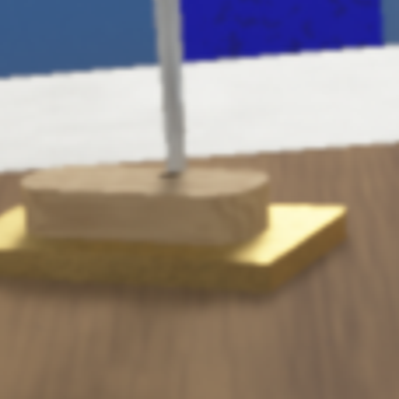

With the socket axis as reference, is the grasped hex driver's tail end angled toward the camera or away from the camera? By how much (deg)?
3° away
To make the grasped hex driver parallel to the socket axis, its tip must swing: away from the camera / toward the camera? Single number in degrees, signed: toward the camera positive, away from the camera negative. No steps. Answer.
-3
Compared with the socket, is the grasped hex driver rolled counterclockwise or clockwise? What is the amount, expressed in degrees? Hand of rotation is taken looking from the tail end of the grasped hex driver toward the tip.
Can't tell exactly from this view: probably between 26° clockwise and 44° counterclockwise. A closer look or another angle would help.
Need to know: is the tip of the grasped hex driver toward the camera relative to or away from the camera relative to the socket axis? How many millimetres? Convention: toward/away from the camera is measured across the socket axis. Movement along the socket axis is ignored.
Can't tell exactly from this view: probably between 15.0 mm toward and 1.0 mm away. A closer look or another angle would help.
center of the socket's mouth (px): (169, 175)
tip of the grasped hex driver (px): (177, 171)
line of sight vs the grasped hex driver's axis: 79°
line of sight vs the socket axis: 76°
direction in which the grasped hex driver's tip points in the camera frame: [0.07, 0.98, 0.21]
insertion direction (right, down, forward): [0.09, 0.96, 0.26]
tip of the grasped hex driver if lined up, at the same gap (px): (168, 171)
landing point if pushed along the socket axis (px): (177, 175)
